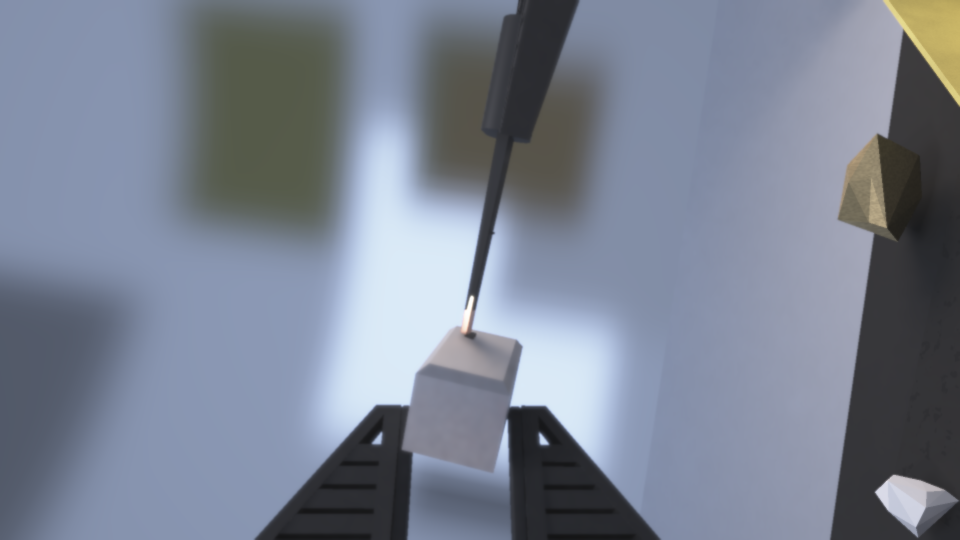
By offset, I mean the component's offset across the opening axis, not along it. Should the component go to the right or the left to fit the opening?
It should go to the right.
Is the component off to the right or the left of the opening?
It's off to the left.
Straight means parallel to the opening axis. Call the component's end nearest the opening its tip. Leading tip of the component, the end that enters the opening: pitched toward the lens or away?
Toward the lens
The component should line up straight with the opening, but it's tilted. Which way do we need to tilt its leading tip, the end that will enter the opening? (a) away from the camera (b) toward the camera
a
